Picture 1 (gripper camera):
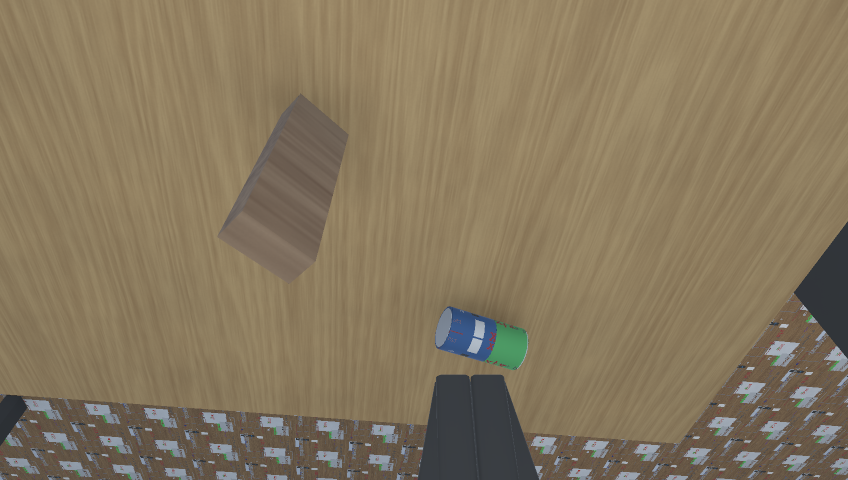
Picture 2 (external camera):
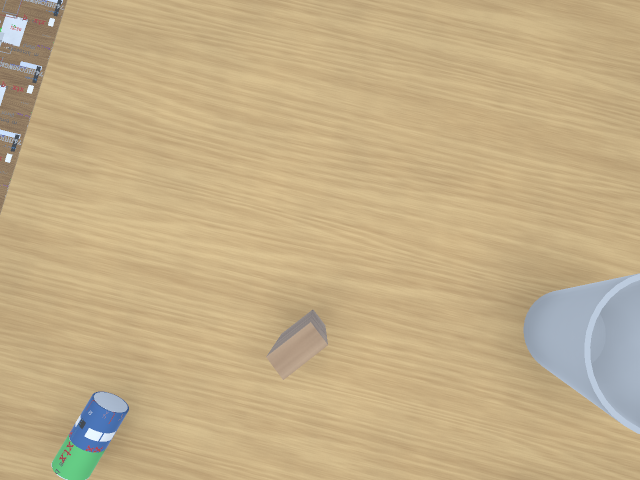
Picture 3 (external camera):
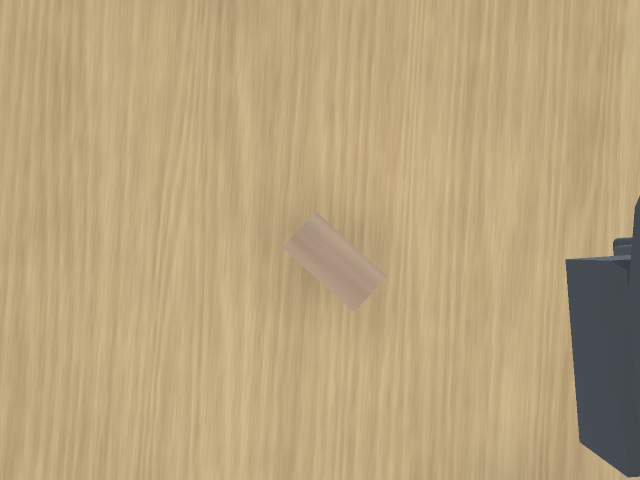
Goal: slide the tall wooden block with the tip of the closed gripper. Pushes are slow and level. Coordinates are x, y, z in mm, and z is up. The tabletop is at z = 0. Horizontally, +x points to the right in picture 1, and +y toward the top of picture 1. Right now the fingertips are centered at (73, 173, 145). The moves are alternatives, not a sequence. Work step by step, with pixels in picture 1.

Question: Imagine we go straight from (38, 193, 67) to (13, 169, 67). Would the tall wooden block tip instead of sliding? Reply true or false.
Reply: Center of mass: (295, 175)
Path: (356, 162) to (295, 219)
The push is 67 mm up, and the edge of the base is 8 mm past the center of mass.
Tipping takes table friction over about 0.1, and most tables have more.
Answer: true

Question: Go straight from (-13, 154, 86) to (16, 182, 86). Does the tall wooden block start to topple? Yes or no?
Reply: Center of mass: (295, 175)
Path: (219, 283) to (285, 221)
The push is 86 mm up, and the edge of the base is 7 mm past the center of mass.
Tipping takes table friction over about 0.1, and most tables have more.
Answer: Yes
